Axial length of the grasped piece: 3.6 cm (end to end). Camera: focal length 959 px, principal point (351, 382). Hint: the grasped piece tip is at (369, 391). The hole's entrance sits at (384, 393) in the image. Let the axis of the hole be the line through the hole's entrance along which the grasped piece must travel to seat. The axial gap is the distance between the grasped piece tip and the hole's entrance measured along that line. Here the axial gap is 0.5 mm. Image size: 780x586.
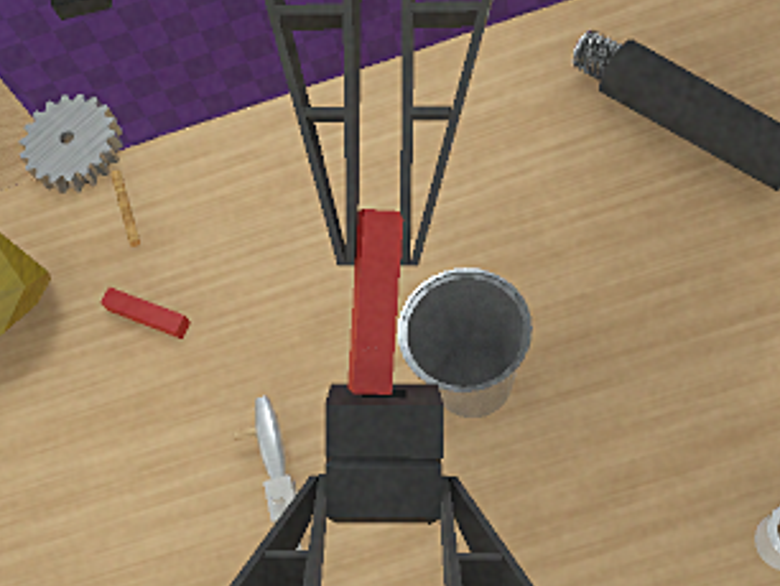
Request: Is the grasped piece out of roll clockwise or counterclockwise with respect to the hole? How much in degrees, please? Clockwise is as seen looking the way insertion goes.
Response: Can't tell exactly from this view: probably between 6 degrees counterclockwise and 37 degrees counterclockwise. A closer look or another angle would help.
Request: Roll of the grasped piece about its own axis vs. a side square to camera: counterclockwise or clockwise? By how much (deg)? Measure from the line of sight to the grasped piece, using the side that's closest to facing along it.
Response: Can't tell exactly from this view: probably between 5 degrees counterclockwise and 36 degrees counterclockwise. A closer look or another angle would help.
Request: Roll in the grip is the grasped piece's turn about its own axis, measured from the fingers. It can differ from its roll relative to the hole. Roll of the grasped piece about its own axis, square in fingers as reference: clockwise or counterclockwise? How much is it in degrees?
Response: Can't tell exactly from this view: probably between 12 degrees clockwise and 19 degrees counterclockwise. I'd look again from closer, or from another side.
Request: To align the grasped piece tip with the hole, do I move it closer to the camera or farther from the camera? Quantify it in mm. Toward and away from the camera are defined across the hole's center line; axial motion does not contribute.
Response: Hard to tell from this view: probably between 9 mm closer and 2 mm farther. I'd look again from closer, or from another side.
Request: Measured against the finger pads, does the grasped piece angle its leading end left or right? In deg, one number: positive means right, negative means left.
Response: -3
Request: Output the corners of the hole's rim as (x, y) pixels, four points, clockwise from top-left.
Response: (362, 389), (405, 389), (406, 398), (361, 397)
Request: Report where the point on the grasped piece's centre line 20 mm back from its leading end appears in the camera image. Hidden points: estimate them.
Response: (375, 290)
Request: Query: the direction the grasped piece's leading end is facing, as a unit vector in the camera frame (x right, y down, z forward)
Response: [-0.06, 0.99, 0.13]
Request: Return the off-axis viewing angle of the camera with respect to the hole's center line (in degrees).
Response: 79
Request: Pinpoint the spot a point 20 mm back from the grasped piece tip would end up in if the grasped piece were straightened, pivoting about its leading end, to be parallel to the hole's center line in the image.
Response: (369, 290)
